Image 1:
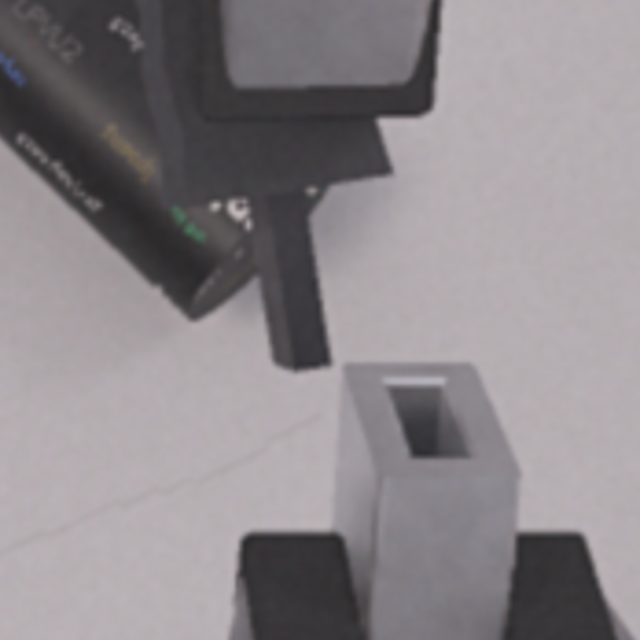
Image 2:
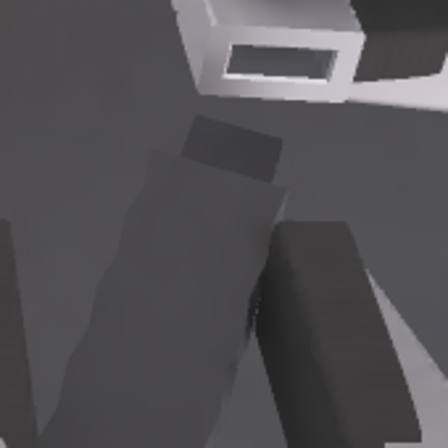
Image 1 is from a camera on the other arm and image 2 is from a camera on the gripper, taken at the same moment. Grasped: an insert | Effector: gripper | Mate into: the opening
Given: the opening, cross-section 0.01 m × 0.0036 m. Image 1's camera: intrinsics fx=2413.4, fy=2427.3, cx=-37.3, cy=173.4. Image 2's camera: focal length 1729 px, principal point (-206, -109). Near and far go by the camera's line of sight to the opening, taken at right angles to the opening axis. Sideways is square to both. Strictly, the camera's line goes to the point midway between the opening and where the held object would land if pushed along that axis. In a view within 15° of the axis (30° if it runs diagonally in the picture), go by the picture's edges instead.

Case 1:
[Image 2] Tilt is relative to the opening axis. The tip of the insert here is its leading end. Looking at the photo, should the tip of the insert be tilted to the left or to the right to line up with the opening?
To the left.
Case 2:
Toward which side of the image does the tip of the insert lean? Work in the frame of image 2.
Right
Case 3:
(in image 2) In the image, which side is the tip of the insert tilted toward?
Right
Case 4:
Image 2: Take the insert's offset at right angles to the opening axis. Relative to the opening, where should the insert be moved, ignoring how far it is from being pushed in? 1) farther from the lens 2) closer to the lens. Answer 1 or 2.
2
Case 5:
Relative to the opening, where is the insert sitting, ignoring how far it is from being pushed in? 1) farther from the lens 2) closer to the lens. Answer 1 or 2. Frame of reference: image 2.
1
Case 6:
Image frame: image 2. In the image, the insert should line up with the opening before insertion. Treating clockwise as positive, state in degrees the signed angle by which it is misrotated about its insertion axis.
-4°
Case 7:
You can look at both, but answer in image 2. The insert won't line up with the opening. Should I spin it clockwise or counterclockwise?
Spin it 4° clockwise.
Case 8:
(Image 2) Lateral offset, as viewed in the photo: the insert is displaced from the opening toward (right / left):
Left
